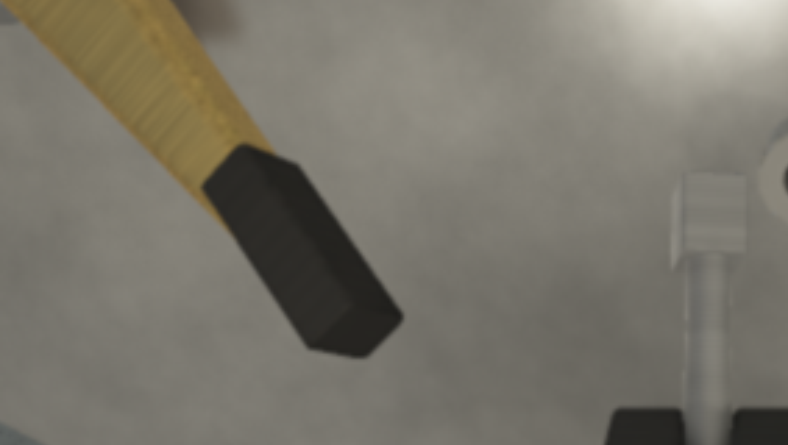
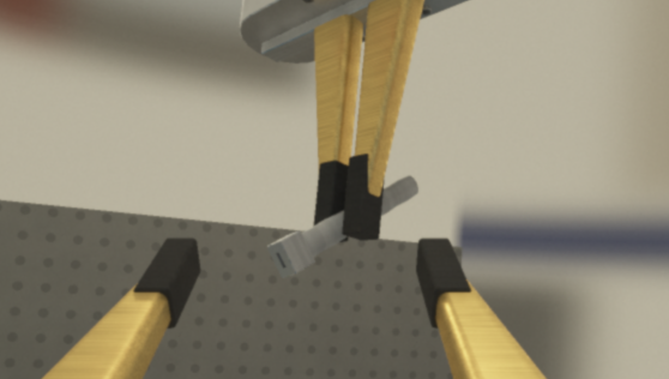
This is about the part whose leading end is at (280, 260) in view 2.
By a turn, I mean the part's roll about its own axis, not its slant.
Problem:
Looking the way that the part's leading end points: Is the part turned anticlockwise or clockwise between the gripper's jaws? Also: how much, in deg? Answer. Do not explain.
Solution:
Clockwise, 11°

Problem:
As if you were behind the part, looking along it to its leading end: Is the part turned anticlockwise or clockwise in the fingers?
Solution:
Clockwise
